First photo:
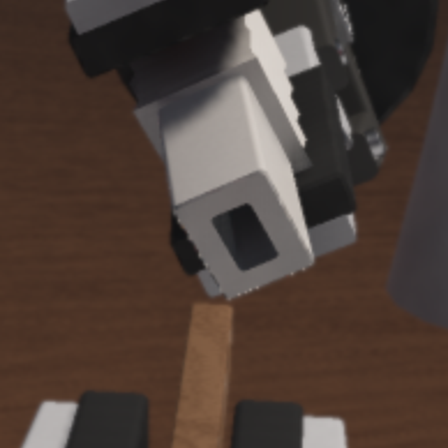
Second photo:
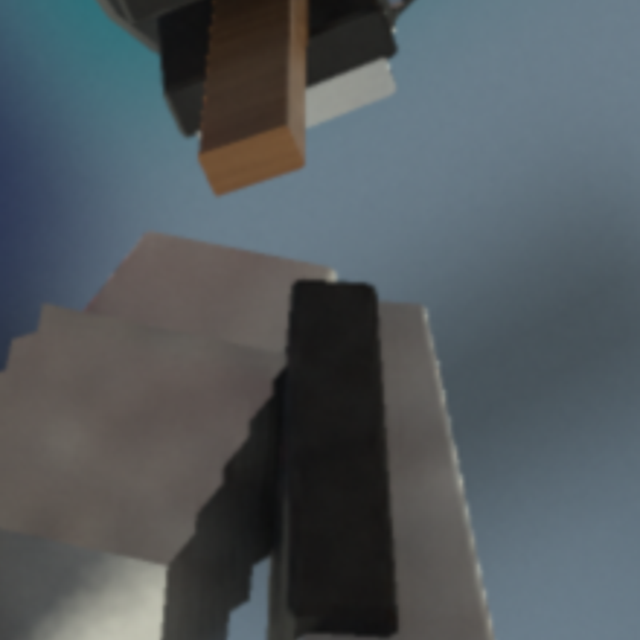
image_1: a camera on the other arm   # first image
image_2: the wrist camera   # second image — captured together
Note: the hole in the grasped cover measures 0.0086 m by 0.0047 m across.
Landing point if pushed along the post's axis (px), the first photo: (236, 324)
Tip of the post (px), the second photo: (251, 161)
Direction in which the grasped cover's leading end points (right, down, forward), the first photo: [0.15, 0.70, -0.69]
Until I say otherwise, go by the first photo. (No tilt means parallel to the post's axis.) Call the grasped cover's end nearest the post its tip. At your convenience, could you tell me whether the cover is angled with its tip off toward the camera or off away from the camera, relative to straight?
Away
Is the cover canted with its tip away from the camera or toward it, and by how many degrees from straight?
Tip away from the camera, 10°
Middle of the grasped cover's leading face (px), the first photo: (245, 237)
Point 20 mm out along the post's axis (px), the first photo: (223, 245)
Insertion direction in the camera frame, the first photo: [-0.02, 0.56, -0.83]
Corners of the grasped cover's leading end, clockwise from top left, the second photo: (143, 227), (338, 266), (323, 398), (134, 358)
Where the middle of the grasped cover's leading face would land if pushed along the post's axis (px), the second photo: (241, 193)
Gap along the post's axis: 18.6 mm
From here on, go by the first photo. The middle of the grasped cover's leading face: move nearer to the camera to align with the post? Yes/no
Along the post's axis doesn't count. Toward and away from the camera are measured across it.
No
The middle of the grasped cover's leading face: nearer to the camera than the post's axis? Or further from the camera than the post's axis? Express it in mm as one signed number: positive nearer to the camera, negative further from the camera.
2.0
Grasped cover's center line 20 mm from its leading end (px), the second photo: (151, 443)
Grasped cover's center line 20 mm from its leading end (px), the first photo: (223, 131)
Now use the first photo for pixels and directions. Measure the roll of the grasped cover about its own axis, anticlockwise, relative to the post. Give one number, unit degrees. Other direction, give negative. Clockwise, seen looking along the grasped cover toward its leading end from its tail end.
-26
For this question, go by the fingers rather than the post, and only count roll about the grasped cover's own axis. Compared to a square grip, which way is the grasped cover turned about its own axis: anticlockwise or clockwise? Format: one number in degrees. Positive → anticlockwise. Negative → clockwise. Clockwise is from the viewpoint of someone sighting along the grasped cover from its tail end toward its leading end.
-1
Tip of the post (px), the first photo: (211, 339)
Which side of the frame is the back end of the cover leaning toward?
Left
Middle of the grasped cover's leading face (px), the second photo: (233, 313)
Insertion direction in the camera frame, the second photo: [0.01, -0.52, 0.85]
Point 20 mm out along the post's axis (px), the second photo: (243, 290)
